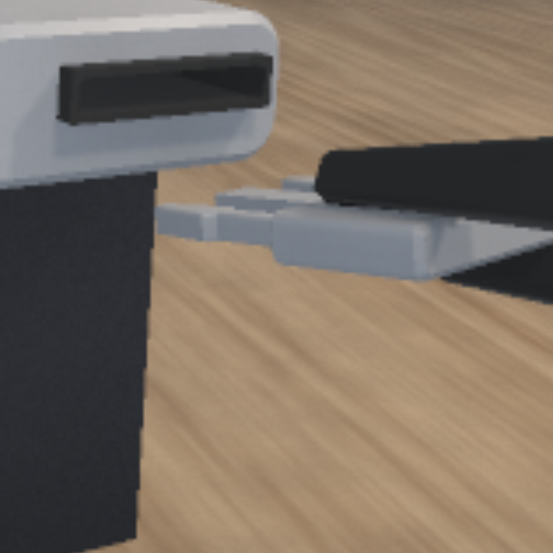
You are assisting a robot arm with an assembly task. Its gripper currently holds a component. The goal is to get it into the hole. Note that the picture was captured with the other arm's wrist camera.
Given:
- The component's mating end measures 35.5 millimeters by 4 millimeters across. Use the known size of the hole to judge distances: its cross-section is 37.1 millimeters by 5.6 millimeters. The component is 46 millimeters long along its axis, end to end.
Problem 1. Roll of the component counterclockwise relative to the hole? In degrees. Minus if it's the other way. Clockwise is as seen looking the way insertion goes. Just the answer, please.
1

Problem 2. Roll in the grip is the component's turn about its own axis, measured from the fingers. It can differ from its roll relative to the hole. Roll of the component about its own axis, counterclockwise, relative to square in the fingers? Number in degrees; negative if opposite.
31

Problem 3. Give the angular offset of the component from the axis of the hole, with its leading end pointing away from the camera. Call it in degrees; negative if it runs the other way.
-4

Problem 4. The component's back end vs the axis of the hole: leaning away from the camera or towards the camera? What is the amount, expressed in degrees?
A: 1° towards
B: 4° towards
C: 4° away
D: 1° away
C

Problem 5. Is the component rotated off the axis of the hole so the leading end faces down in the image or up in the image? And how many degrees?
12° down

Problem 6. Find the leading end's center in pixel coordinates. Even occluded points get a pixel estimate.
(228, 204)

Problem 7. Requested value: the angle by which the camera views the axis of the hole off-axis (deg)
42

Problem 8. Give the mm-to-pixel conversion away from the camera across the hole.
4.9

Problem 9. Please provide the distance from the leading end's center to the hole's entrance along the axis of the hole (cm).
1.39

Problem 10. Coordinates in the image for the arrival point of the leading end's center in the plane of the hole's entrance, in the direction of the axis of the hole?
(168, 180)
